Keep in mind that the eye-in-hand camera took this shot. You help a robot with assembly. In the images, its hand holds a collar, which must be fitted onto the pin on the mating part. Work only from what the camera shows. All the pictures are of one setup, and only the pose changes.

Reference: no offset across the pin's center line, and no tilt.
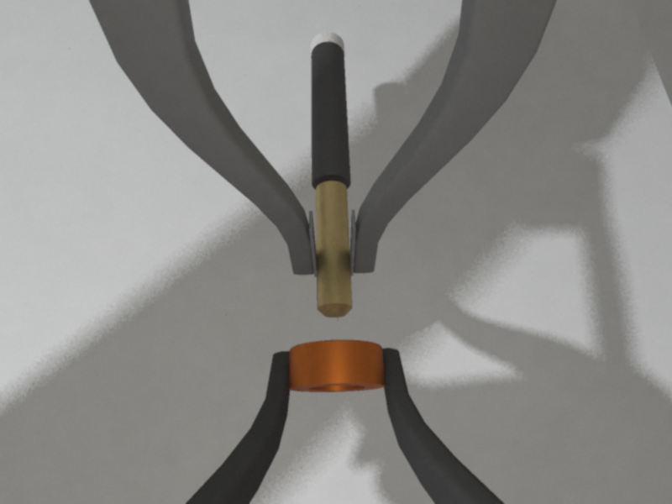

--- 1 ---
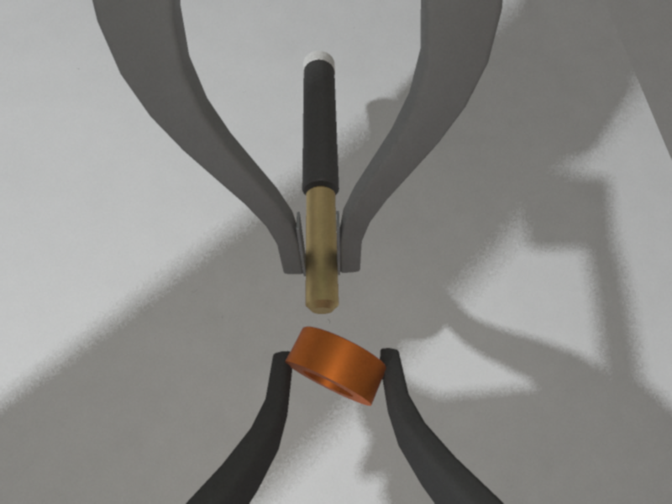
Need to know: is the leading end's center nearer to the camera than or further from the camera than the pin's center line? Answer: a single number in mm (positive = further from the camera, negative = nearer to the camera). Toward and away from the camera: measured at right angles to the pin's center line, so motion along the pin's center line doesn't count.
-5.8
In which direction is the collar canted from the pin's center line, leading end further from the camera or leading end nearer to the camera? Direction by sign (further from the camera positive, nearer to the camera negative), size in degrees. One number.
-1
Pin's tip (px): (322, 310)
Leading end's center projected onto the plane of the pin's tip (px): (342, 304)
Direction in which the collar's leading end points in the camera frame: [0.43, -0.82, 0.39]

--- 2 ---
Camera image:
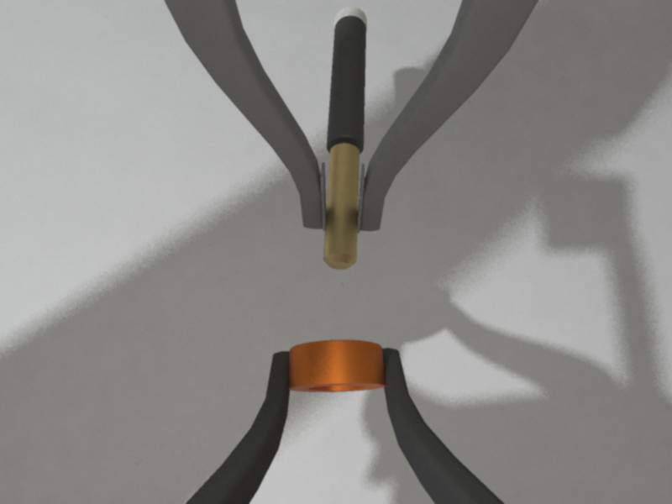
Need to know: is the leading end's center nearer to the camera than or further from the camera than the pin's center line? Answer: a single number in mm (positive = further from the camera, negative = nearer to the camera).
-0.5
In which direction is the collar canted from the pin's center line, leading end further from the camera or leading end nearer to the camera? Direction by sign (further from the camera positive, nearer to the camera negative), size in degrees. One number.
0
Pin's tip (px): (339, 265)
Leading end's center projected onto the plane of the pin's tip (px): (339, 265)
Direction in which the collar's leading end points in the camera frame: [-0.03, -0.91, 0.40]

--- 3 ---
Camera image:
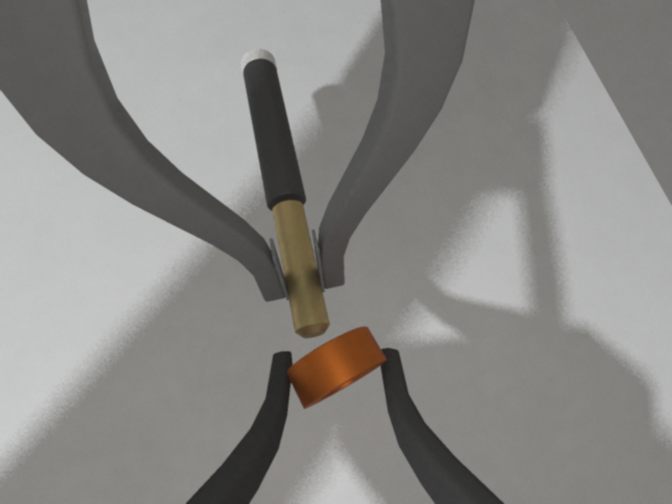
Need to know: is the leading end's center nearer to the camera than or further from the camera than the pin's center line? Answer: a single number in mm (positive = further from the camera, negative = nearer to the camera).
-1.7
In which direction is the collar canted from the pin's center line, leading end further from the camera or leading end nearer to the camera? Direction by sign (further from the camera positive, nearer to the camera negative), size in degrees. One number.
-1
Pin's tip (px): (313, 335)
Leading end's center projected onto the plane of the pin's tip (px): (323, 331)
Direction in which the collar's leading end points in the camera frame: [-0.48, -0.81, 0.34]

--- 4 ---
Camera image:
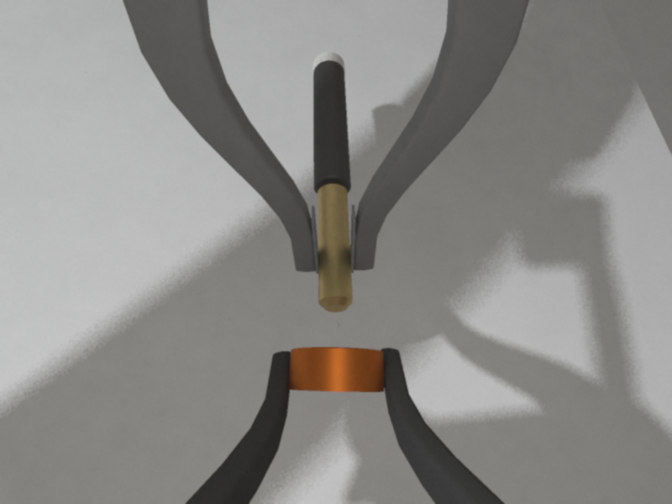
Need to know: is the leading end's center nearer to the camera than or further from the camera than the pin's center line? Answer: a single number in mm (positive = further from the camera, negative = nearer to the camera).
-1.8
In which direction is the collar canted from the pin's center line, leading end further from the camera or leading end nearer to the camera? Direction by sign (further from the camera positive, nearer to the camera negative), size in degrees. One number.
-10
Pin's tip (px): (335, 308)
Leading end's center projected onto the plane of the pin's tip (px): (335, 306)
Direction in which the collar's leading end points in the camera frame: [0.02, -0.95, 0.31]

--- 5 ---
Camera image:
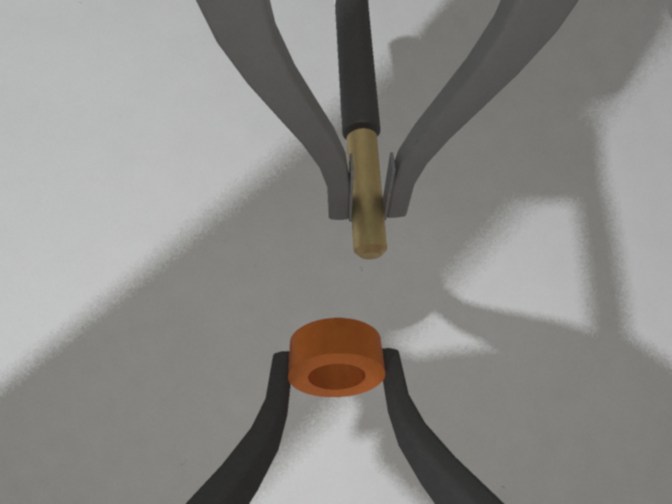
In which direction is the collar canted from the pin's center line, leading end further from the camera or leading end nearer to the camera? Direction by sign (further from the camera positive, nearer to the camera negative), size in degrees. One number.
23
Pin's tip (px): (370, 256)
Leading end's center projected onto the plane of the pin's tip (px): (331, 257)
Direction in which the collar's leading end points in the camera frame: [-0.04, -0.73, 0.68]

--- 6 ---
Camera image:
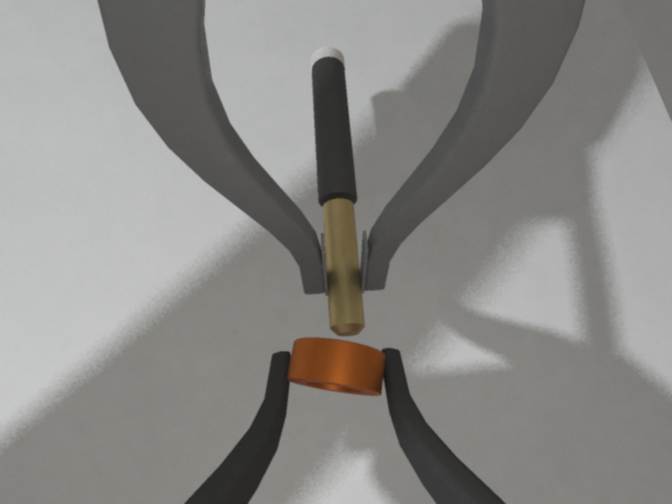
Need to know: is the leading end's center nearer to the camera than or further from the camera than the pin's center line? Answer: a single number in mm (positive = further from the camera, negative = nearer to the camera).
-2.6
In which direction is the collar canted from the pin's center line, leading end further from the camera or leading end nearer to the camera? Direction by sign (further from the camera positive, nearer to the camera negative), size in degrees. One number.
0
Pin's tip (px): (347, 334)
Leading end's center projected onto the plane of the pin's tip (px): (338, 332)
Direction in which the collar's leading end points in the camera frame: [0.15, -0.90, 0.40]

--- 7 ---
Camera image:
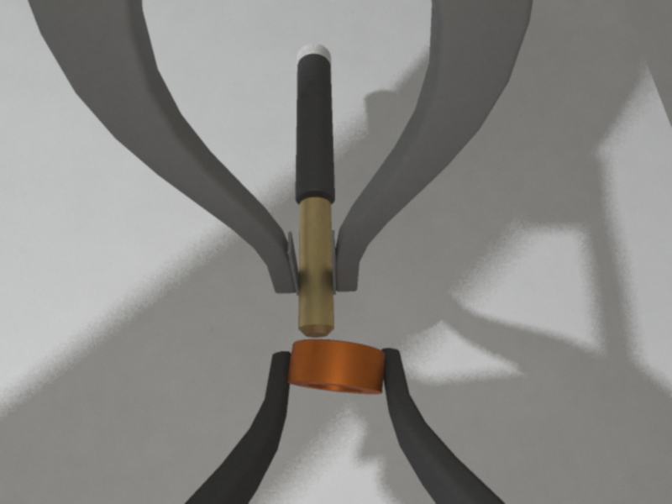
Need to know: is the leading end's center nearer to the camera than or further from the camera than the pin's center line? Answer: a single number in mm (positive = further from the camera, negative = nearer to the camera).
-0.6
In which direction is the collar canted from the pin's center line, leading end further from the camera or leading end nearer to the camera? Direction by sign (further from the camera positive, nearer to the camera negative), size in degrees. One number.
-1
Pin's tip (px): (316, 335)
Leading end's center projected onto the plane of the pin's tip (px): (338, 334)
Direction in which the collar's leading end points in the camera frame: [0.11, -0.91, 0.39]
